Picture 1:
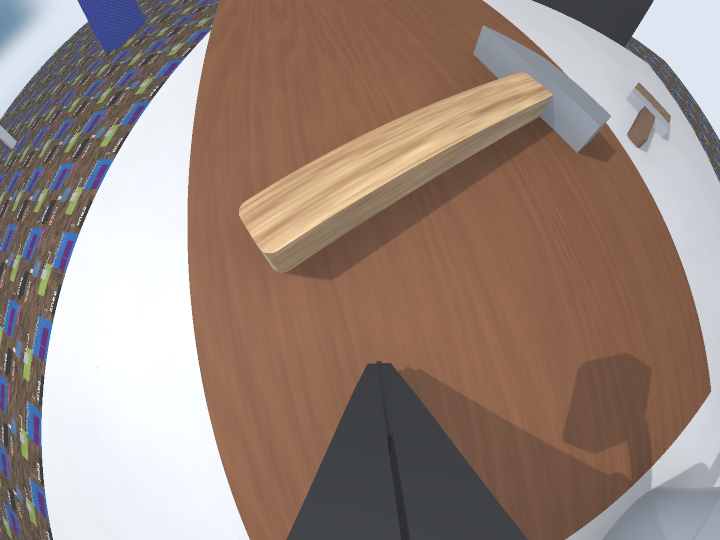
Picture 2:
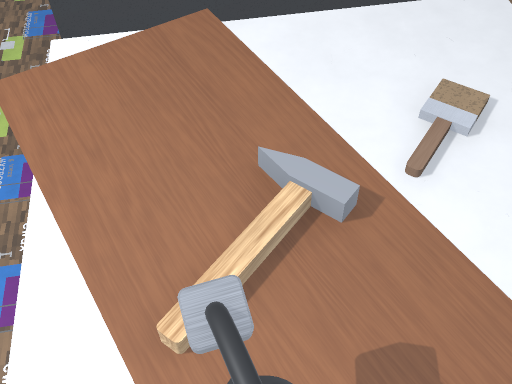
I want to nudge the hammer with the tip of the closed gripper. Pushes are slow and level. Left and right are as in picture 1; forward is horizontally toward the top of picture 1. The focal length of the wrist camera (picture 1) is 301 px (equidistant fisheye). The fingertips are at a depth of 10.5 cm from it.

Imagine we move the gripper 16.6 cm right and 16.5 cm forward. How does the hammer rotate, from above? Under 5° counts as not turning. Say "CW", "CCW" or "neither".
CCW

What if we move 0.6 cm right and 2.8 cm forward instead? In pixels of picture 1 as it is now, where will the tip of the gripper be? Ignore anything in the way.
[391, 305]

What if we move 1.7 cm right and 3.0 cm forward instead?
[419, 299]

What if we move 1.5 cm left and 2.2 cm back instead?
[336, 435]

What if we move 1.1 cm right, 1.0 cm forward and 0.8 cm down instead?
[402, 354]

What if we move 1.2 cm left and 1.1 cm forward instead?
[344, 349]
